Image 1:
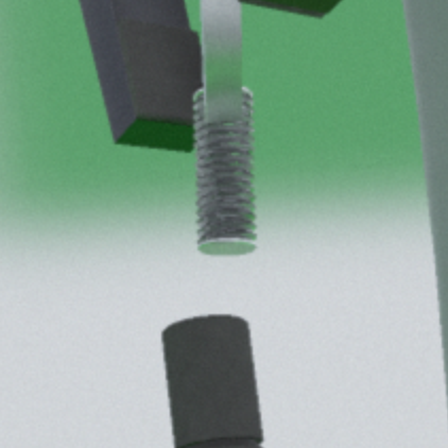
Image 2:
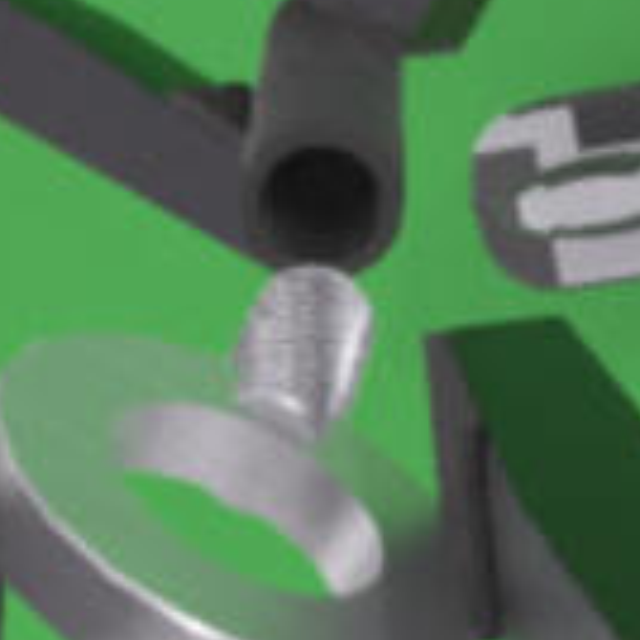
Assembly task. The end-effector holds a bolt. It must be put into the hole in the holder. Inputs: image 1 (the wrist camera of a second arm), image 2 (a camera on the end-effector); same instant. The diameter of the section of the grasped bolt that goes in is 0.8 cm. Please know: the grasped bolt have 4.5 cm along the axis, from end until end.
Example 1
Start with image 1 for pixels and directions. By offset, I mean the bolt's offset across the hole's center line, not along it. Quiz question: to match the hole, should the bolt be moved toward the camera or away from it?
Toward it

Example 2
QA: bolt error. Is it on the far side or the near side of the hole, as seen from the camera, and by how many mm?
Far side, 2.0 mm

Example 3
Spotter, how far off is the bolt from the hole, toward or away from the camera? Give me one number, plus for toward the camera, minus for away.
-2.0 mm

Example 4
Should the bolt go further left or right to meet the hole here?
left

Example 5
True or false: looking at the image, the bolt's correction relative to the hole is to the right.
False

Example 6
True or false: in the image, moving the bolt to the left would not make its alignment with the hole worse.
True

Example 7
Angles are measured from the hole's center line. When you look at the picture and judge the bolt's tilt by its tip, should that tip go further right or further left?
The tip should go further right.

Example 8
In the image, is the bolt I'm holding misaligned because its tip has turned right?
No

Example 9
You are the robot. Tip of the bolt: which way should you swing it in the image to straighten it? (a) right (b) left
a

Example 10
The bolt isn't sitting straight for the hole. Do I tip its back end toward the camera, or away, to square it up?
Away

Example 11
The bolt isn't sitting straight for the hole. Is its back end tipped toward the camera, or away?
Toward

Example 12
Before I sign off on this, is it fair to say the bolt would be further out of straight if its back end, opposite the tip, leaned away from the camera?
No
